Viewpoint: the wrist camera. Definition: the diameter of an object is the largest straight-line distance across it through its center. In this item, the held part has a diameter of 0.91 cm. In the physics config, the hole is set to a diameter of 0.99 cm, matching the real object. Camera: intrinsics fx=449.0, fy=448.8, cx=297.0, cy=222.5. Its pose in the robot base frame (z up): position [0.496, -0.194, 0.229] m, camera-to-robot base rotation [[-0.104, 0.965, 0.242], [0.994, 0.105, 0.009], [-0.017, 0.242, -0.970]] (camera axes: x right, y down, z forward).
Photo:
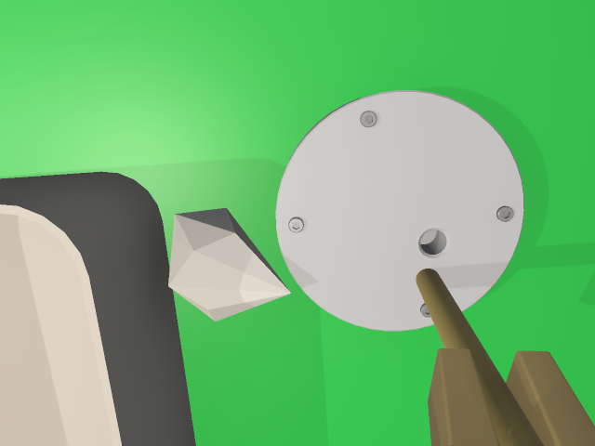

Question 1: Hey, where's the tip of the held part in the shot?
[427, 279]
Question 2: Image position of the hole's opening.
[434, 243]
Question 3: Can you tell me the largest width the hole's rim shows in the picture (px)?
27 px
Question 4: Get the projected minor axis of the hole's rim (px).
24 px
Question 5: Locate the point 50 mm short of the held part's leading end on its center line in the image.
[458, 338]
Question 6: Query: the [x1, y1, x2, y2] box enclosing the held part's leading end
[415, 268, 440, 290]
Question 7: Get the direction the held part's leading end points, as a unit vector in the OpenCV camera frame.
[0.11, -0.20, 0.97]
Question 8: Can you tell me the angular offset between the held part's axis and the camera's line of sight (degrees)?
21 degrees
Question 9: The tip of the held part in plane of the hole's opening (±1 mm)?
yes
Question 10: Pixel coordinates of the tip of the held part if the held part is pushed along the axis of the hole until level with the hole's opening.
[427, 279]
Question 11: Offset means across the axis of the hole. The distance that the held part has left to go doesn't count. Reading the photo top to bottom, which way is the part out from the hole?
Toward the bottom
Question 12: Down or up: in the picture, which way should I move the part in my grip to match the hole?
up
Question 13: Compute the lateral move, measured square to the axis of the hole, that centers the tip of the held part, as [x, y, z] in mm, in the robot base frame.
[-14.6, 0.1, 0.0]
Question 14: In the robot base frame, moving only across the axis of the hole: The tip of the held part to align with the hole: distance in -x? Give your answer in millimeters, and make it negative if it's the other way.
14.6
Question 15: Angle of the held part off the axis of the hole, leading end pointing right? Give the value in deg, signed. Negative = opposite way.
5
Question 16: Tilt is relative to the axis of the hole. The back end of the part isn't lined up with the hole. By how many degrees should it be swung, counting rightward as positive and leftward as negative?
+5°
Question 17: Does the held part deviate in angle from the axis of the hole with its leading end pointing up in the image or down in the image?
down
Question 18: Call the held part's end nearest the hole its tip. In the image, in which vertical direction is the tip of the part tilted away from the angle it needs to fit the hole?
Down
